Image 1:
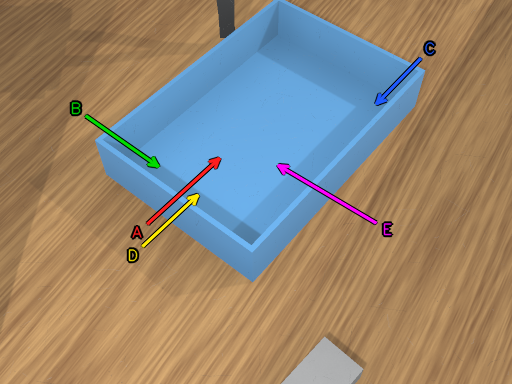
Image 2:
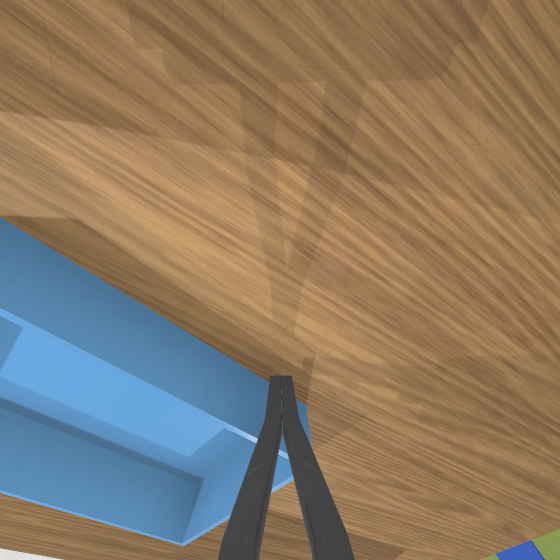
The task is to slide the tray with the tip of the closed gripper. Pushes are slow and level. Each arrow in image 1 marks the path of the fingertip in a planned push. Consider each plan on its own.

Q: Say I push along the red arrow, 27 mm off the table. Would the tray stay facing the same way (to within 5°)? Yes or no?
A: Yes

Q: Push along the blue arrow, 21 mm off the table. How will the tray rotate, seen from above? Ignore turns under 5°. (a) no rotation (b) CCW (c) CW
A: c

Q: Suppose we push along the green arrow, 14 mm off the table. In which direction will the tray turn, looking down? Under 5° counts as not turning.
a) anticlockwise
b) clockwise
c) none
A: a
